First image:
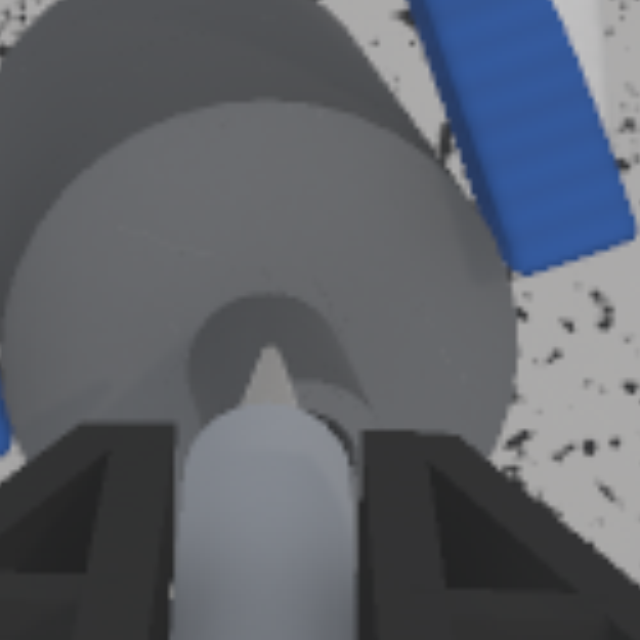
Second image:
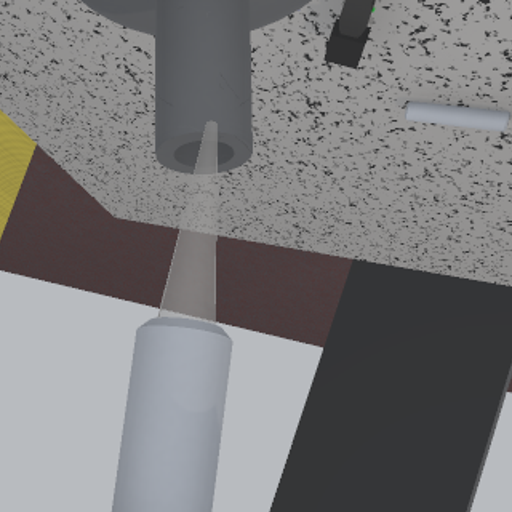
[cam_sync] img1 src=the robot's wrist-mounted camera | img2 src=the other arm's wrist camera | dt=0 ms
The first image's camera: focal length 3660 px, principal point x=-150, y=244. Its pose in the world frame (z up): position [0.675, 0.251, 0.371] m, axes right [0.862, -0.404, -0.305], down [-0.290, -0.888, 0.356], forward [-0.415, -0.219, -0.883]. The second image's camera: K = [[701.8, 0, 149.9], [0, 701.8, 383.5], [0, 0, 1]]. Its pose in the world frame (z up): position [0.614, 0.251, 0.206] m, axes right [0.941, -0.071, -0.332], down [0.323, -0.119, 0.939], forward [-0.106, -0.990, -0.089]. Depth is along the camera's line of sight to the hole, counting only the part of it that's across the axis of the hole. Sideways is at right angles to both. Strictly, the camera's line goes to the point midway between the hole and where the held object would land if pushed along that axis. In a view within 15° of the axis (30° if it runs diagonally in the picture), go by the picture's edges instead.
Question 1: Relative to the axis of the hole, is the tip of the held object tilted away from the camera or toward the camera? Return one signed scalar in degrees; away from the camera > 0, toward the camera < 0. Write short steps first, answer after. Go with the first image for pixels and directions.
Tip at x=270, y=355
30 mm back along its center line: x=265, y=546
If it were straight, that would be at x=336, y=512
The difference has a component of 7.5 px away from the camera
At about 18.55 px/mm, that's 7.5 / 18.55 = 0.4 mm
Its tail end leans asin(0.4 / 30) = 1° that way, so its tip points toward the camera
So: -1
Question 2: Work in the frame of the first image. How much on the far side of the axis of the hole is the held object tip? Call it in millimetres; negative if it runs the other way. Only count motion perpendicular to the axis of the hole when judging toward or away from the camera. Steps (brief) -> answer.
The first image: tip at x=270, y=355, hole at x=303, y=463
The second image: tip at x=212, y=123, hole at x=203, y=154
Let g be the gap along the axis, d the offset away from the first image's camera, and s the offset to the right in the first image
s ≈ 0.6 mm
In the first image it looks -6.6 mm out along the axis: 0.32 g + 0.95 d = -6.6
In the second image it looks -2.8 mm out along the axis: 0.91 g + 0.42 d + 0.01 s = -2.8
Solving: g = 0.1 mm, d = -7.0 mm
So: -7.0
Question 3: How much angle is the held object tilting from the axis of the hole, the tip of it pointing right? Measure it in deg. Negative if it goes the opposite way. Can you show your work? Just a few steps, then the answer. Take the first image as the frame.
Tip at x=270, y=355
30 mm back along its center line: x=265, y=546
If it were straight, that would be at x=336, y=512
The difference has a component of 78.3 px left
At about 19.61 px/mm, that's 78.3 / 19.61 = 4.0 mm
Its tail end leans asin(4.0 / 30) = 8° that way, so its tip points right
So: 8
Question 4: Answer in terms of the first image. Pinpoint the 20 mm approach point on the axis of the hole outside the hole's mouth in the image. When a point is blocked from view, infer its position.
x=347, y=572
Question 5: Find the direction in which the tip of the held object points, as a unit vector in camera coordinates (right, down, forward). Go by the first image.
[0.12, -0.30, 0.95]
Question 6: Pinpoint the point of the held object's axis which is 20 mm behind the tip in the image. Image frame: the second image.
x=185, y=329
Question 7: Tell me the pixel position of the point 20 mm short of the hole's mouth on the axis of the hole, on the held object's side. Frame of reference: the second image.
x=205, y=341
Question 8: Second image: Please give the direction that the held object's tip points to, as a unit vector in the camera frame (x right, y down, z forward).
[0.13, -0.99, 0.10]
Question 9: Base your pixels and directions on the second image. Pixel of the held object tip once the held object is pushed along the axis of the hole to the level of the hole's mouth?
x=212, y=121
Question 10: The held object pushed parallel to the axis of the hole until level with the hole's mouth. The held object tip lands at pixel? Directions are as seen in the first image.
x=270, y=354
